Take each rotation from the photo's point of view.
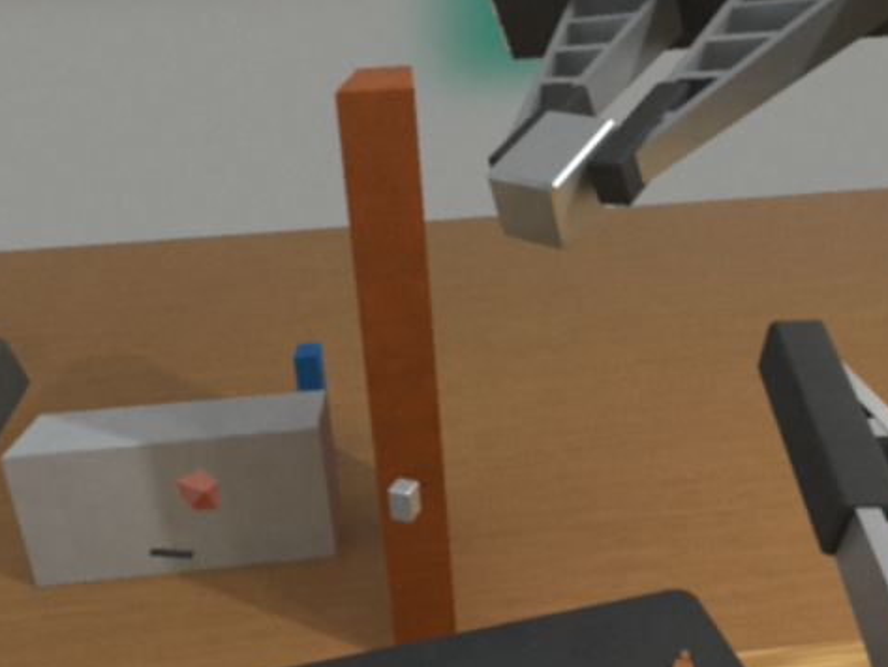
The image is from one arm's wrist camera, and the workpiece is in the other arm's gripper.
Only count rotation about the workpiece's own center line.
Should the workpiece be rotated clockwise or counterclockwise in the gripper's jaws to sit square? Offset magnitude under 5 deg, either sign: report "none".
Counterclockwise
